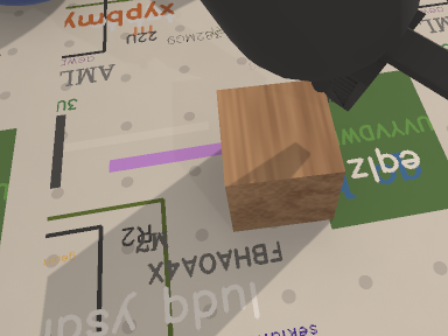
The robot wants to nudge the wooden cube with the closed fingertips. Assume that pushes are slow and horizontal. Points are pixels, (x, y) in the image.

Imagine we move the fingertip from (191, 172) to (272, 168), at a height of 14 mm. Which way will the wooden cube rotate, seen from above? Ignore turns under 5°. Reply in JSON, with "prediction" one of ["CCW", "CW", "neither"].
{"prediction": "neither"}
